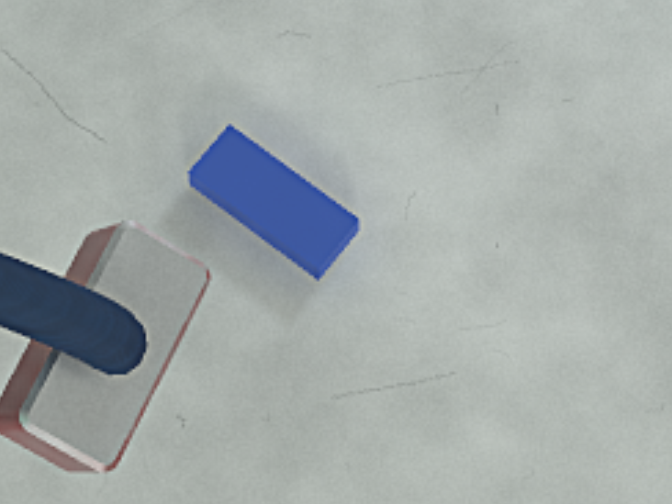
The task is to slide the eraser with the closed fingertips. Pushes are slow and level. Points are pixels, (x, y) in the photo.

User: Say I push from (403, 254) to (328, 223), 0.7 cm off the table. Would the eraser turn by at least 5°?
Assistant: No.

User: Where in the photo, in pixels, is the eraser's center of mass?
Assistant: (273, 201)

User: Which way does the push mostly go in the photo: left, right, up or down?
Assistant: left
